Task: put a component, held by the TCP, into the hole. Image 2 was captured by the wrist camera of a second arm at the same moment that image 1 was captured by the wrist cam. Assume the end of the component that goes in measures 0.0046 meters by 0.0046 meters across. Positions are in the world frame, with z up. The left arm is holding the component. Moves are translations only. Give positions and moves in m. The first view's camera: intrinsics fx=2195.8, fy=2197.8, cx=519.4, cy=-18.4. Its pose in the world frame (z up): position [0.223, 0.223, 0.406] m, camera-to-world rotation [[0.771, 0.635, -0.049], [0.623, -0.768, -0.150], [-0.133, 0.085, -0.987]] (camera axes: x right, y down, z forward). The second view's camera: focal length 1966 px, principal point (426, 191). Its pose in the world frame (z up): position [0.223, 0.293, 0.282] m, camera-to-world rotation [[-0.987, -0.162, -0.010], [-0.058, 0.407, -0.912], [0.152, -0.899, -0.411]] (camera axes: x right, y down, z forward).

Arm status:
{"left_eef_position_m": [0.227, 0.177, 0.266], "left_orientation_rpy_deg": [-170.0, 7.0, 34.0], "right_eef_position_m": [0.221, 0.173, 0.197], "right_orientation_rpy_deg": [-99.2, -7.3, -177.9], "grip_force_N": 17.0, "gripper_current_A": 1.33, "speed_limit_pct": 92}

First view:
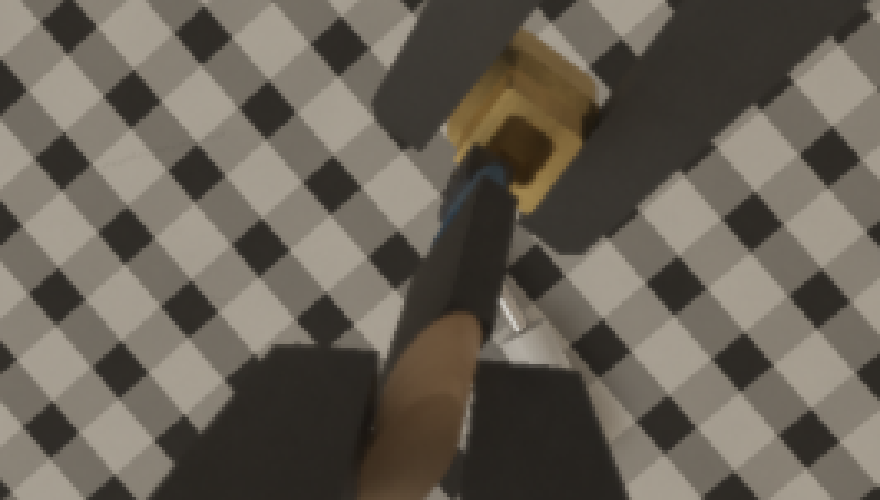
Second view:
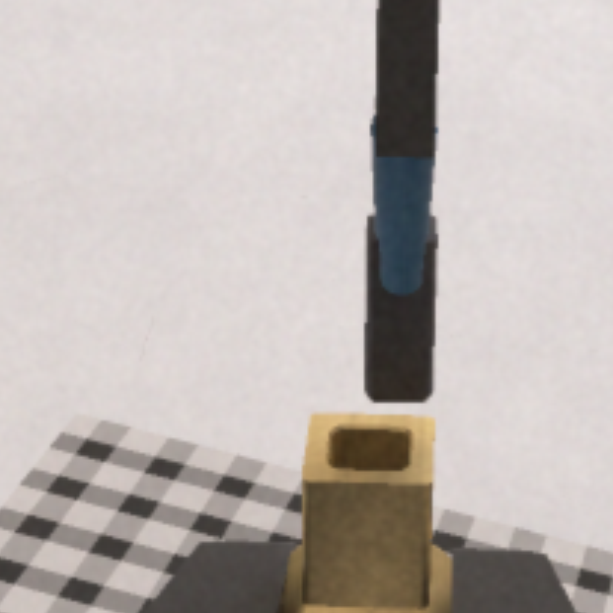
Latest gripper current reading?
1.33 A

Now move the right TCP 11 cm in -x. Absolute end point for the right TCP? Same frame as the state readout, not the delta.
[0.111, 0.173, 0.197]

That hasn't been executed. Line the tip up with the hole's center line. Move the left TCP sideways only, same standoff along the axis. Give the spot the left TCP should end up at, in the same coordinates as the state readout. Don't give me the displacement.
[0.229, 0.180, 0.266]
